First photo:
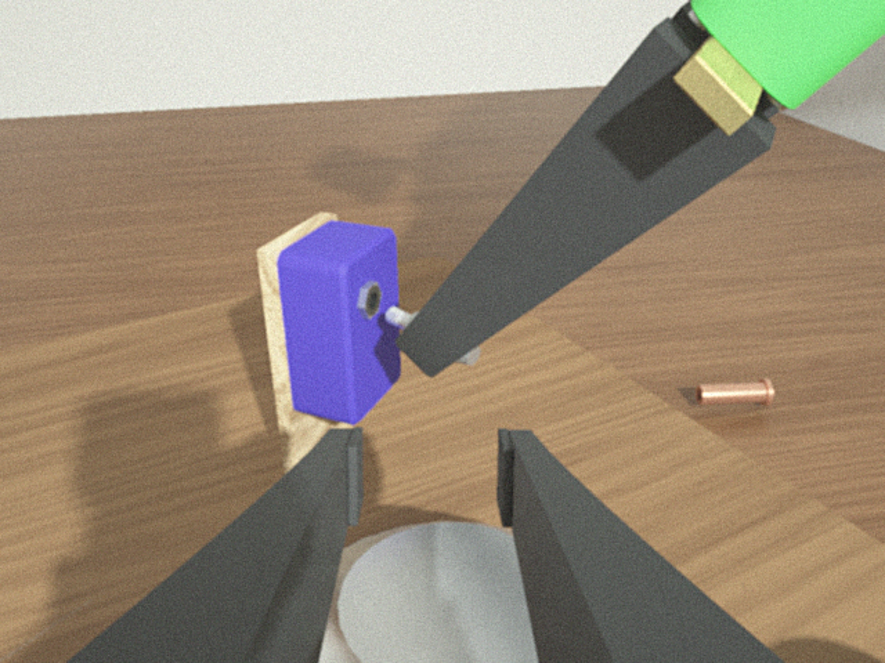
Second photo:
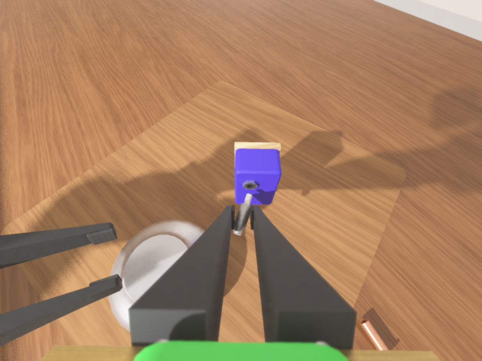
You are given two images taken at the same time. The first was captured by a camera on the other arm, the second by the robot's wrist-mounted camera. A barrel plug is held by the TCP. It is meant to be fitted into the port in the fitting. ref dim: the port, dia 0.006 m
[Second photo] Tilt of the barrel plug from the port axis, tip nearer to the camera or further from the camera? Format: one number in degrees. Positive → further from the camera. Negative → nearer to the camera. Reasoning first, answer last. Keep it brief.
If it were straight, the barrel plug would be seen about 62° from end-on
It's seen about 68° from end-on
Its tail end leans 68 - 62 = 6° further from the camera, so its tip points nearer to the camera
Answer: -6
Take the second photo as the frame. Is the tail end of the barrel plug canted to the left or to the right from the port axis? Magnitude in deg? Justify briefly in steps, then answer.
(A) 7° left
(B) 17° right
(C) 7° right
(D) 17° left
Tip at (249,194)
30 mm back along its center line: (239,227)
If it were straight, that would be at (250,227)
The difference has a component of 10.9 px to the left
At about 1.25 px/mm, that's 10.9 / 1.25 = 8.7 mm
Its tail end leans asin(8.7 / 30) = 17° that way, so its tip points to the right
Answer: D
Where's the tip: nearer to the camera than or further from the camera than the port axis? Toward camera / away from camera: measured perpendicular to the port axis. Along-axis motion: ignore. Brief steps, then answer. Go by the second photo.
The second photo: tip at (249,194), port at (250,186)
The first photo: tip at (389,313), port at (373,300)
Let g be the gap along the axis, d the offset away from the second photo's camera, and s the offset to the right in the second photo
s ≈ -0.4 mm
In the second photo it looks 7.0 mm out along the axis: 0.86 g + 0.5 d = 7.0
In the first photo it looks 3.3 mm across the axis (down is positive): 0.85 d - 0.52 s = 3.3
Solving: g = 6.0 mm, d = 3.6 mm
Answer: further
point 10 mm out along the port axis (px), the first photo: (400,305)
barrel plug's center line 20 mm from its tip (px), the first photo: (434,336)
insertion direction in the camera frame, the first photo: [-0.91, -0.17, 0.38]
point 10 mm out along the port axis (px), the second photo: (250,196)
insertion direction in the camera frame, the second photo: [0.01, -0.85, 0.52]
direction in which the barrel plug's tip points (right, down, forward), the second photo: [0.30, -0.86, 0.41]
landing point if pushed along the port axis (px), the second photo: (249,188)
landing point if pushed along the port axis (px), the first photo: (373,310)
